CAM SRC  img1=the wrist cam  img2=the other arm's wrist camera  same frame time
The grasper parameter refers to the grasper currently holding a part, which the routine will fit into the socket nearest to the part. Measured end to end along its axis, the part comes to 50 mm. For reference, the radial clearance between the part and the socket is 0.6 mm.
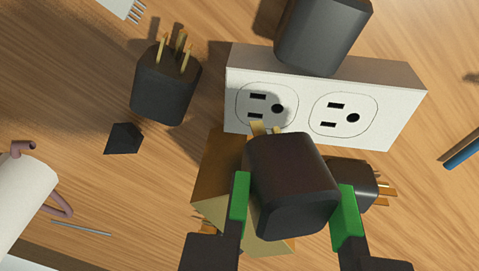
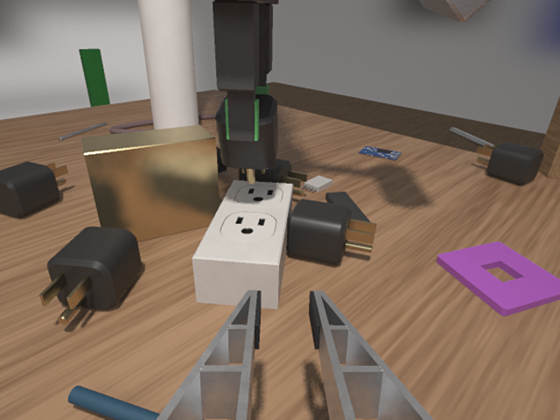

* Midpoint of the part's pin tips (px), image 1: (263, 129)
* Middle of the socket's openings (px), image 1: (266, 107)
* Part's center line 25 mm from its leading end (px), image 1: (278, 169)
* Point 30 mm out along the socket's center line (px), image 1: (263, 148)
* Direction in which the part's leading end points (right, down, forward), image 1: [-0.20, -0.70, 0.69]
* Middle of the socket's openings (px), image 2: (259, 195)
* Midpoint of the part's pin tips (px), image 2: (252, 176)
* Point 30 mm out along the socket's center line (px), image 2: (259, 151)
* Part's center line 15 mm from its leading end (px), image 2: (251, 157)
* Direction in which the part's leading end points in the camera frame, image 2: [0.02, 0.70, 0.71]
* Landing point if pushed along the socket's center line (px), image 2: (253, 194)
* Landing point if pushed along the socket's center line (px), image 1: (264, 113)
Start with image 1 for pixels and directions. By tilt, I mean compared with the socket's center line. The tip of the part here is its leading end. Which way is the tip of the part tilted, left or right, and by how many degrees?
Left, 17 degrees
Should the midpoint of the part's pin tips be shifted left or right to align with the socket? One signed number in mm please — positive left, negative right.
0
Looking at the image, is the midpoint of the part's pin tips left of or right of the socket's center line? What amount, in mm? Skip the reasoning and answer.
0 mm
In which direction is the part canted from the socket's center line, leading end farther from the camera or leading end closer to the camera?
Closer
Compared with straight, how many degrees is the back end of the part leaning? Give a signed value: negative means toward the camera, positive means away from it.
+2°
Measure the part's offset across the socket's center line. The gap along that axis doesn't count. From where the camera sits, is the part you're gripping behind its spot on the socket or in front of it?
Behind
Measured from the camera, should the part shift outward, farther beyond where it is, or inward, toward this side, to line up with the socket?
Inward
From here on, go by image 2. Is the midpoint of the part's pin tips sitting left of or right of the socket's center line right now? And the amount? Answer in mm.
4 mm left
